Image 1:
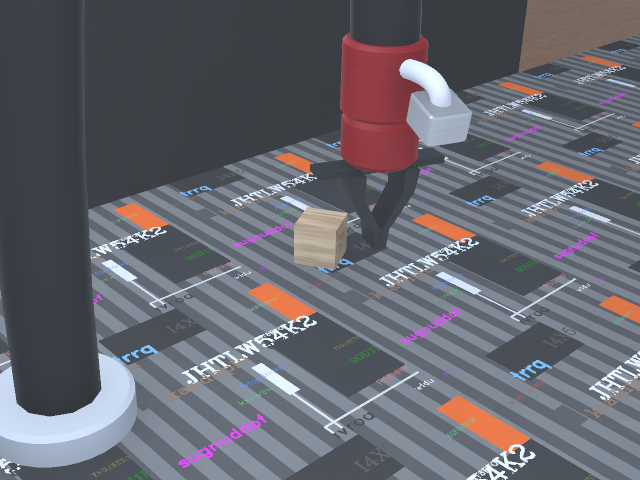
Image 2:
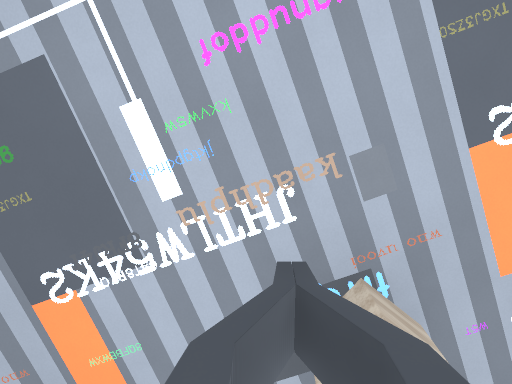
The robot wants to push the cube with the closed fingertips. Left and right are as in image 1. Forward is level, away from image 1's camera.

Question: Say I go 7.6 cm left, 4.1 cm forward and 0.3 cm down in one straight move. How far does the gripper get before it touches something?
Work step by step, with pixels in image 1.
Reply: Path of the gripper's tip: [373, 242] to [279, 220]
Height above the table: 2.2 cm to 1.9 cm
After 1.3 cm, a finger hits the cube at [343, 219].
Answer: About 1.3 cm
